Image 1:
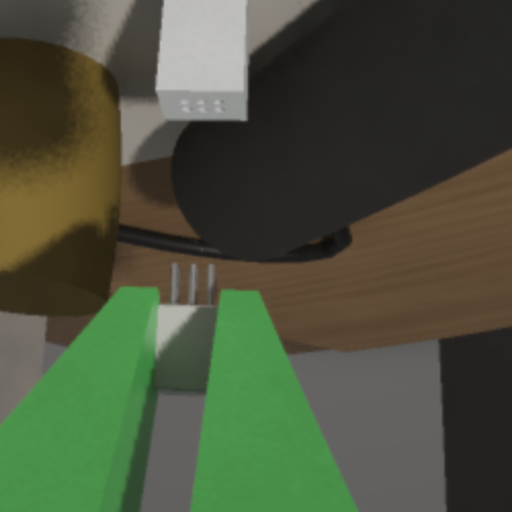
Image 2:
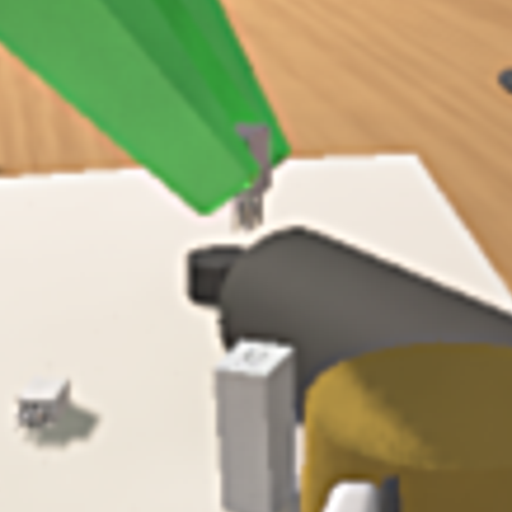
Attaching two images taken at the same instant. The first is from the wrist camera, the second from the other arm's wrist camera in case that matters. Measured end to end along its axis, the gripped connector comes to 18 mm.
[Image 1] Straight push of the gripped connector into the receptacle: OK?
Yes. It's lined up and straight, so push it straight in.
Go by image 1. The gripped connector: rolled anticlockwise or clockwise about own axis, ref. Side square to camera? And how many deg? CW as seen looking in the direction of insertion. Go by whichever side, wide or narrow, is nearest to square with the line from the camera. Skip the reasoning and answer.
7 deg anticlockwise
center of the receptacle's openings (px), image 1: (202, 105)
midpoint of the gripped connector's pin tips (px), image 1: (194, 266)
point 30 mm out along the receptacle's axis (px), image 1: (193, 297)
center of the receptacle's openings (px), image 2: (253, 357)
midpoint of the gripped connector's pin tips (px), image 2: (247, 227)
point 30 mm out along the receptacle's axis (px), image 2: (247, 204)
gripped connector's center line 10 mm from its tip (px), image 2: (246, 174)
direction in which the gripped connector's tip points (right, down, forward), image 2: [-0.02, 0.90, 0.43]
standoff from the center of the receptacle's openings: 26 mm
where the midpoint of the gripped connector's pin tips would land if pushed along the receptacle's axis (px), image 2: (253, 357)
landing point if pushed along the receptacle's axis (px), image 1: (202, 105)
